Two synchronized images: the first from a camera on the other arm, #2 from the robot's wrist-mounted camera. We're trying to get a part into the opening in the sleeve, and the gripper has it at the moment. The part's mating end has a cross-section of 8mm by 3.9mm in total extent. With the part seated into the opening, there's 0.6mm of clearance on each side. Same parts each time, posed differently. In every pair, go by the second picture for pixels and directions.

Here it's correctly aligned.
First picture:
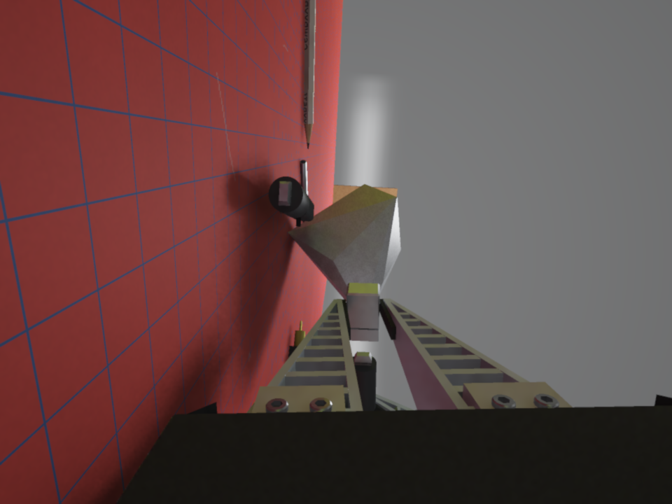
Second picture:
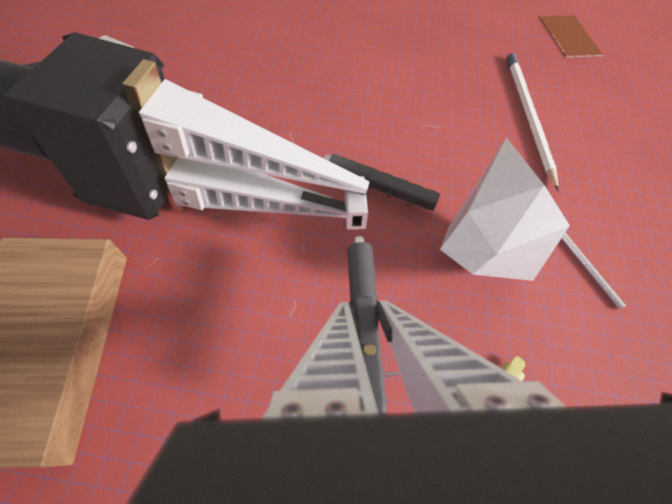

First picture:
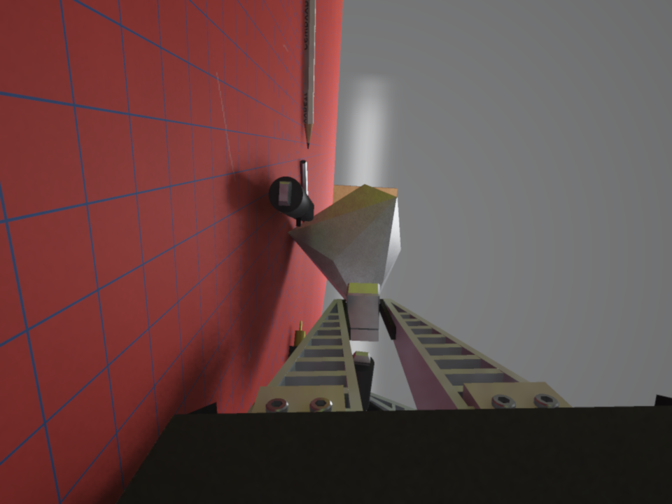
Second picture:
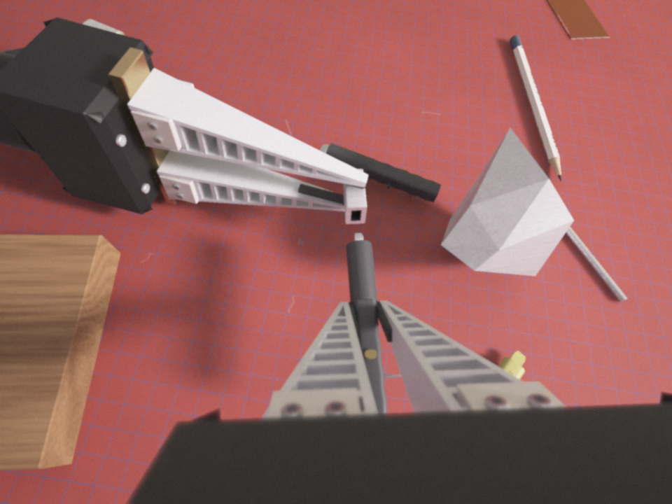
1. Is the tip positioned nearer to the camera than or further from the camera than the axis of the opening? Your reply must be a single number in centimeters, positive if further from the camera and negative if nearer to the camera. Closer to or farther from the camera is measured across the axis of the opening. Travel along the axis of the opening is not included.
0.05
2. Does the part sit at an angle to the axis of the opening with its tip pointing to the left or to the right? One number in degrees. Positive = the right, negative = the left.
0
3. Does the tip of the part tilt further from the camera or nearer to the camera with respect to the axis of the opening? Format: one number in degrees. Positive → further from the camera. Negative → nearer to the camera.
-5
